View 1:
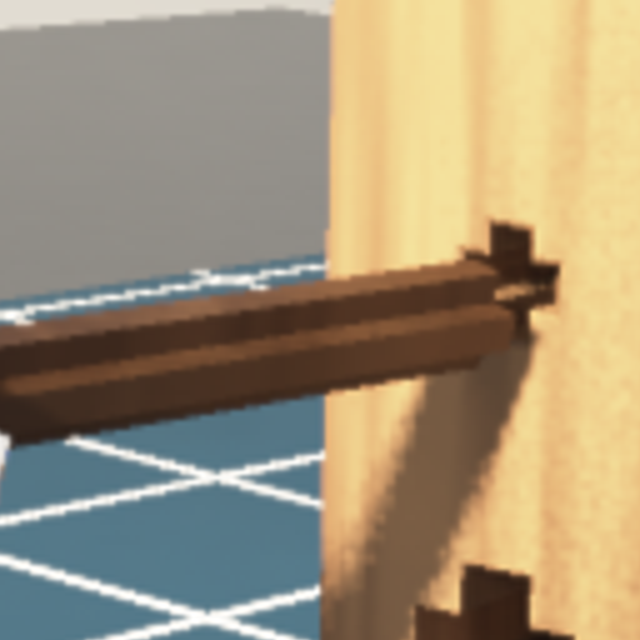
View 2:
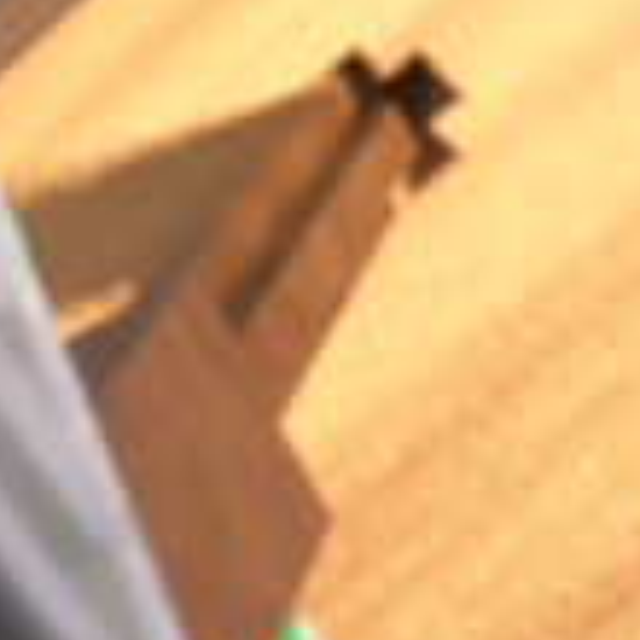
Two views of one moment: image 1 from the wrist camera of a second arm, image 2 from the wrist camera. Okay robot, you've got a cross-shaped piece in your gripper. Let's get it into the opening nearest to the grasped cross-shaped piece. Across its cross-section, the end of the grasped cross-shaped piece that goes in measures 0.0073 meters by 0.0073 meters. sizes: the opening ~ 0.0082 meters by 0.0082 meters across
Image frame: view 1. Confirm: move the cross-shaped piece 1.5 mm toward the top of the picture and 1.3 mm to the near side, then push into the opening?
No. Swing the cross-shaped piece's tail end 4° toward the bottom of the picture and 10° to the near side, pivoting on its tip. Turn it 13° counterclockwise, as seen from its tail end. Then make that move, and slide it straight in.
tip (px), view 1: (476, 313)
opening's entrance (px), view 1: (506, 283)
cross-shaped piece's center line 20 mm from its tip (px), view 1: (272, 345)
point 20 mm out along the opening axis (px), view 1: (346, 323)
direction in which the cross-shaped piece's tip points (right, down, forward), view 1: [0.59, -0.17, 0.79]
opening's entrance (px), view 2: (381, 126)
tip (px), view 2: (343, 158)
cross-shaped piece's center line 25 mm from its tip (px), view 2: (264, 275)
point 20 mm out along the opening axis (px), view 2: (376, 270)
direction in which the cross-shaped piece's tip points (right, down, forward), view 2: [0.22, -0.23, 0.95]
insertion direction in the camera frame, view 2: [0.10, -0.36, 0.93]
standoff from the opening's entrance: 2.8 mm
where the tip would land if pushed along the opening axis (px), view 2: (344, 140)
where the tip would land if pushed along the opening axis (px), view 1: (497, 308)
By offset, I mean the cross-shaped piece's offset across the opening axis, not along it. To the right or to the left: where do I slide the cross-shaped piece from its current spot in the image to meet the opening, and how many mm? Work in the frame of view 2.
To the right, 1.9 mm
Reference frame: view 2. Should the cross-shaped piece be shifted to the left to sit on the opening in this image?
No
